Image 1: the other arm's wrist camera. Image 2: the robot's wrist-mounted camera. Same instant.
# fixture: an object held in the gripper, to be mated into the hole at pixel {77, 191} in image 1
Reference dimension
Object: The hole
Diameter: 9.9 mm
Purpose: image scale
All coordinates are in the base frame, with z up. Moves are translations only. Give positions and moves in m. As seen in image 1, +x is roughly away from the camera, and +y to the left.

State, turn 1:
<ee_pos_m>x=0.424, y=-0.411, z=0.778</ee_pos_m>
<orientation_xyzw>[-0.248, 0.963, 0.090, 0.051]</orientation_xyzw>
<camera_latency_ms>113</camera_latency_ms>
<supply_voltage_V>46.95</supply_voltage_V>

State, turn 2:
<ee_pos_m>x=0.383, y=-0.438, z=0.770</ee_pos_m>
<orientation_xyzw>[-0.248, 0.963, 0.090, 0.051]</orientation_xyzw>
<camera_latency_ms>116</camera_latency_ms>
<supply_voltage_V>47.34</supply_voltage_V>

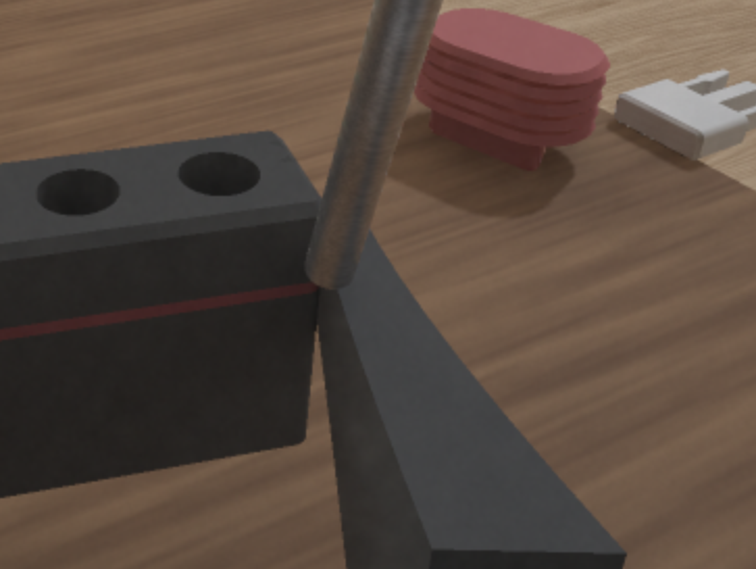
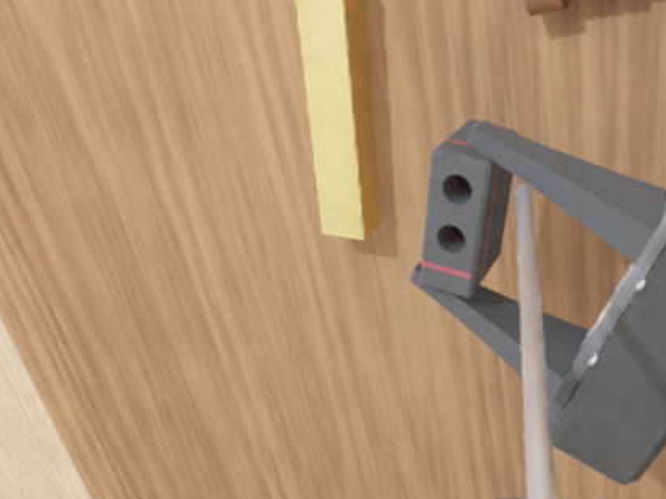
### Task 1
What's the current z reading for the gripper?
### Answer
0.770 m
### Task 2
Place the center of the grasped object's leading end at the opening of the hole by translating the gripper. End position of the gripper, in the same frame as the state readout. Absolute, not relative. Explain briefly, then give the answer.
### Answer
Now at x=0.383, y=-0.438, z=0.770
Move by x=0.015, y=0.028, z=-0.001
x: 0.383 + 0.015 = 0.398
y: -0.438 + 0.028 = -0.410
z: 0.770 - 0.001 = 0.769
=> x=0.398, y=-0.410, z=0.769
